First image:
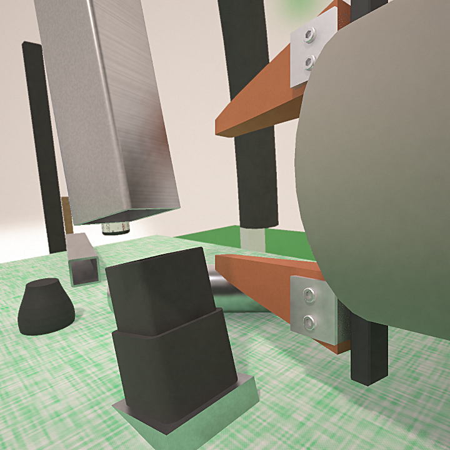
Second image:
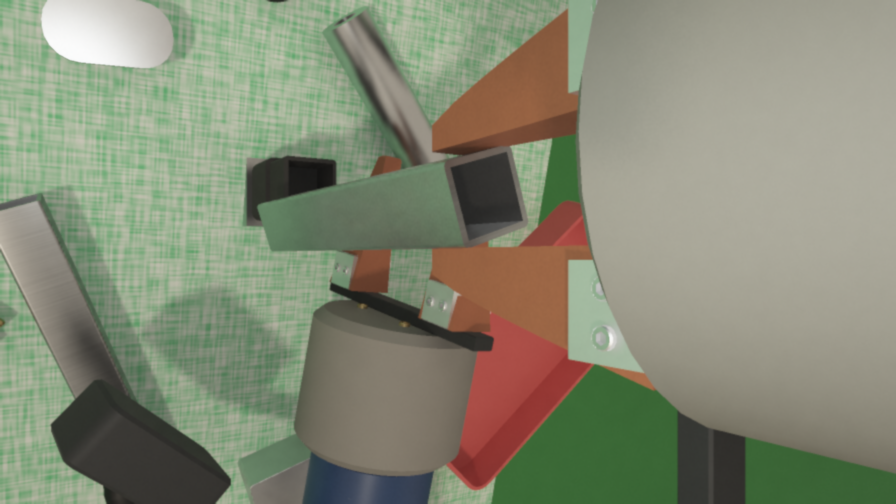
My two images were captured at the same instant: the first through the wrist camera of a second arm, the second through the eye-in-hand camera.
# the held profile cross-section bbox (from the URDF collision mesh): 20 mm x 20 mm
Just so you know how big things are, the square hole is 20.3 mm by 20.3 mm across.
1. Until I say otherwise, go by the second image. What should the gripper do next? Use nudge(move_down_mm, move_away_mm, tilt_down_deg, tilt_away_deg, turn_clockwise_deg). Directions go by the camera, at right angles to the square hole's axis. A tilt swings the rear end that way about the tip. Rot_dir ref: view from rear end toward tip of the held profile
nudge(-13.3, 18.4, 0, -2, 17)
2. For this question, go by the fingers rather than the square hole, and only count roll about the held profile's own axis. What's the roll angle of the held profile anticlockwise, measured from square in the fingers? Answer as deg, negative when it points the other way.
17
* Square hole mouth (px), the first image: (153, 256)
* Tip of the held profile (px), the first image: (129, 216)
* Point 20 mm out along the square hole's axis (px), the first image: (140, 197)
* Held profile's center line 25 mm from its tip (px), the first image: (112, 123)
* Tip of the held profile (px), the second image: (287, 222)
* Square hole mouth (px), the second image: (311, 184)
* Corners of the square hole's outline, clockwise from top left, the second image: (288, 160), (332, 163), (332, 208), (288, 207)
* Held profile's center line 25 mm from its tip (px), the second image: (309, 219)
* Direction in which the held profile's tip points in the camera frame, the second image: [-0.56, 0.00, 0.83]
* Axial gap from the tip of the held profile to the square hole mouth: 12 mm
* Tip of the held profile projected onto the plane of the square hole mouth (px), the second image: (278, 223)
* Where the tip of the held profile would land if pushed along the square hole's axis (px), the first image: (139, 261)
